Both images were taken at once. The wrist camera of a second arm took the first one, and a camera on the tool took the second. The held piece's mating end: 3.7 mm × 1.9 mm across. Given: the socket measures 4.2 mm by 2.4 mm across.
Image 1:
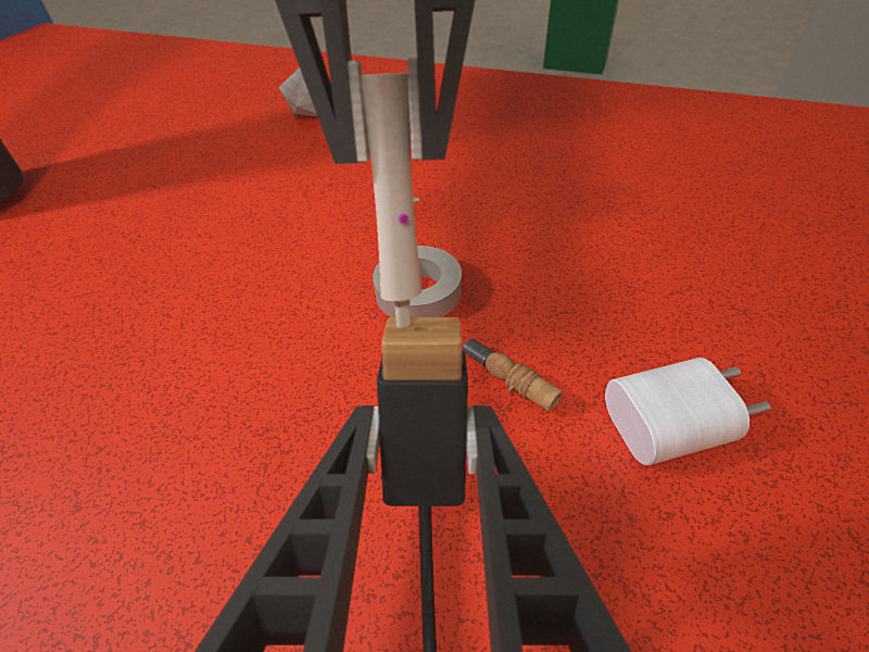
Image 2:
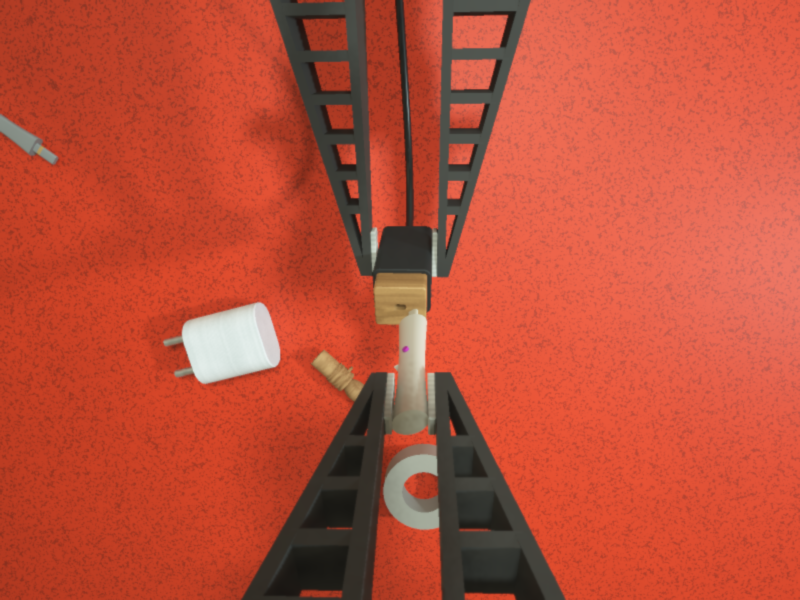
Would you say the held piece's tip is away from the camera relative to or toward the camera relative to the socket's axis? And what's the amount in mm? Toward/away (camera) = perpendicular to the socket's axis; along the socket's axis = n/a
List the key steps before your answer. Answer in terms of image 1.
Image 1: tip at (404, 324), socket at (422, 328)
Image 2: tip at (413, 312), socket at (400, 307)
Let g be the gap along the axis, d the offset away from image 1's camera, and s the offset to the right in image 1
s ≈ -4.3 mm
In image 1 it looks 1.0 mm out along the axis: 0.92 g + 0.38 d + 0.01 s = 1.0
In image 2 it looks 1.2 mm out along the axis: 0.59 g + 0.8 d + 0.14 s = 1.2
Solving: g = 0.3 mm, d = 2.0 mm
Answer: 2.0 mm away

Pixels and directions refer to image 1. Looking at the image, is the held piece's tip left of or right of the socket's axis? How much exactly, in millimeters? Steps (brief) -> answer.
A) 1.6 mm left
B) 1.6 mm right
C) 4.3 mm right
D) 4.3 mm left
Tip at (404, 324), socket at (422, 328)
Gap along the axis ≈ 0.3 mm
Pushed straight in, it lands at (404, 325)
Its miss has a component of 18.6 px left
Scale that way ≈ 4.32 px/mm
Offset = 18.6 / 4.32 = 4.3 mm
Answer: D

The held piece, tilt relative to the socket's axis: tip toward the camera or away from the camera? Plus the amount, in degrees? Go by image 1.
5° away

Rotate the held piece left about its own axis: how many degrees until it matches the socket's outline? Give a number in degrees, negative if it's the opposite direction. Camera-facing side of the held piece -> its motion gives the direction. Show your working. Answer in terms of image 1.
Across its tip, its midline runs from (397, 327) to (410, 322)
Matched to the socket, that would run from (396, 325) to (411, 324)
So it's rolled about 32° right
Answer: +32

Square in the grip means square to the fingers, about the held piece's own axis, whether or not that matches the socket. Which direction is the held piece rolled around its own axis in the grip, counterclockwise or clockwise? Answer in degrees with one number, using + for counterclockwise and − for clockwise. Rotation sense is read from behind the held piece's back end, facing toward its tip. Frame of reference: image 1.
+31
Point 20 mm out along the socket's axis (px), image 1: (421, 243)
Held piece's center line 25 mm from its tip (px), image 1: (395, 219)
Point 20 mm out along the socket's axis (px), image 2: (395, 345)
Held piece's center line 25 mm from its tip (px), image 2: (411, 355)
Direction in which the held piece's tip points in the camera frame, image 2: [0.03, -0.48, 0.87]
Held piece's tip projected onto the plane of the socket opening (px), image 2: (413, 311)

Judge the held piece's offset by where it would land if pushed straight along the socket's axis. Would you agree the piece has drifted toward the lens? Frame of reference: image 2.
No

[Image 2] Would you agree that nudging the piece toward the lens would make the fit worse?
No
